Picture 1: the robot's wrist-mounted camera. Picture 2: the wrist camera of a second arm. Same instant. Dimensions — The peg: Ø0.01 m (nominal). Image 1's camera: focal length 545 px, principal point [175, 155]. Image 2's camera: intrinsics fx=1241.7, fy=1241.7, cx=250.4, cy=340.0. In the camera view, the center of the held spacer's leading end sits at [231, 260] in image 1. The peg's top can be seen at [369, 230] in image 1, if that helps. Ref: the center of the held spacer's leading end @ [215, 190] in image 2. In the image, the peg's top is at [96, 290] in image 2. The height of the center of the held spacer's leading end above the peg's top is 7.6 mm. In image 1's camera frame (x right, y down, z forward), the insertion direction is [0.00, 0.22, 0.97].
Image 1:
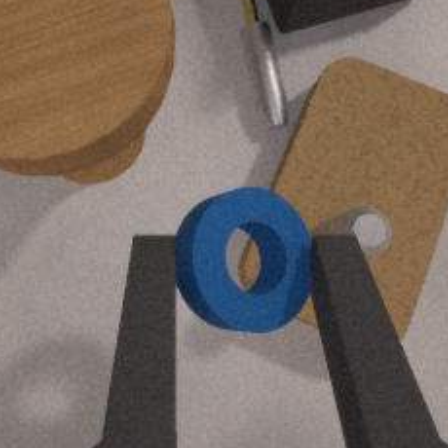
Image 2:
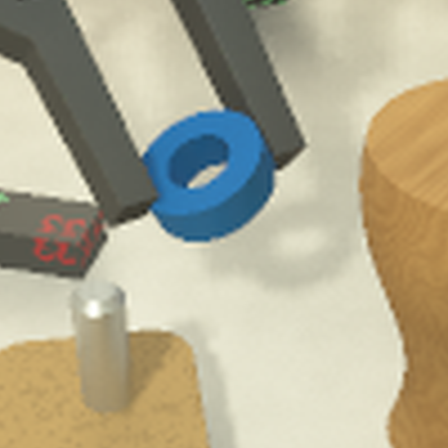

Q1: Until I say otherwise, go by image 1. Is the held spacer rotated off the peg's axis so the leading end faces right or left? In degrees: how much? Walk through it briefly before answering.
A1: Leading end at [231, 260]
10 mm back along its center line: [262, 257]
If it were straight, that would be at [238, 258]
The difference has a component of 25.0 px right
At about 5.98 px/mm, that's 25.0 / 5.98 = 4.2 mm
Its rear end leans asin(4.2 / 10) = 25° that way, so its leading end points left
Final answer: 25 degrees left

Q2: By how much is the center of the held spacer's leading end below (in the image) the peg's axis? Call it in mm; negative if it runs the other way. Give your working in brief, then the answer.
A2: Leading end at [231, 260], peg at [369, 230]
Gap along the axis ≈ 7.6 mm
Pushed straight on, it lands at [227, 261]
Its miss has a component of 31.8 px toward the bottom of the picture
Scale that way ≈ 5.09 px/mm
Offset = 31.8 / 5.09 = 6.2 mm
Final answer: 6.2

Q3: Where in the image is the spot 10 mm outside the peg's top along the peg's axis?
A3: [389, 225]

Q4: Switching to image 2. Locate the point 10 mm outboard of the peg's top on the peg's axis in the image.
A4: [91, 244]

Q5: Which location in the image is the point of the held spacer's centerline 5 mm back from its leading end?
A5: [205, 173]

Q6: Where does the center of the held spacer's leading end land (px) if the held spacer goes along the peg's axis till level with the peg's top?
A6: [216, 223]
